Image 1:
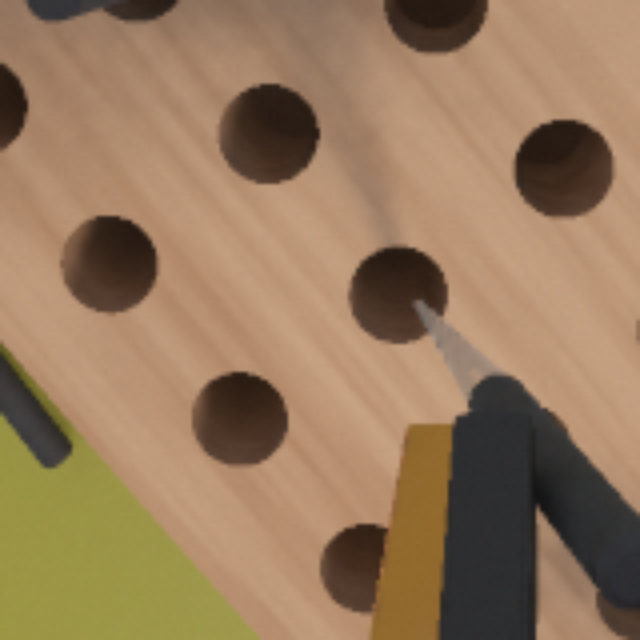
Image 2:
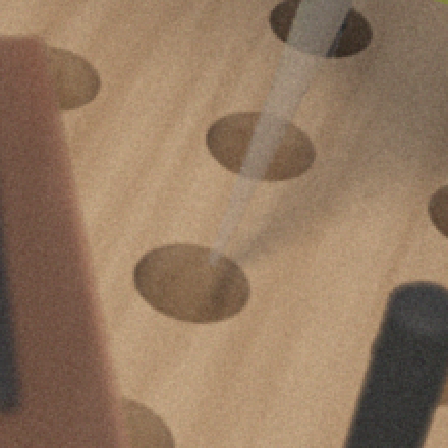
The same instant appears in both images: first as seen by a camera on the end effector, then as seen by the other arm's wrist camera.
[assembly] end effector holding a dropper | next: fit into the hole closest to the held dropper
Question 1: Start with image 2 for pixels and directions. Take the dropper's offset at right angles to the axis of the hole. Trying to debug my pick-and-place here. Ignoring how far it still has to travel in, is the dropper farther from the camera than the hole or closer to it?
Closer

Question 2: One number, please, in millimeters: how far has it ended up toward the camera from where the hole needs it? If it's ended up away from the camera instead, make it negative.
+2 mm

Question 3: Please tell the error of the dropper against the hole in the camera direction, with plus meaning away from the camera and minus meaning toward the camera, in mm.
-2 mm

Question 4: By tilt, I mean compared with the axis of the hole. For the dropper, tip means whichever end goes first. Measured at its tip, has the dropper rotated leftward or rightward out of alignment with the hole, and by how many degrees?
Leftward, 7.0°

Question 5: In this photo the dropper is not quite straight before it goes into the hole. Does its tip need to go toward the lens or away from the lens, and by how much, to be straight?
Toward the lens, 6.4°

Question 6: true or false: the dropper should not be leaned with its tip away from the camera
true

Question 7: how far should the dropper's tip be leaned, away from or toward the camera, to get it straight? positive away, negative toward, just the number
-6.4°

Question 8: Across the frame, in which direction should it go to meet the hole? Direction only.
left

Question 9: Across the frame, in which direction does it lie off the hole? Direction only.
right
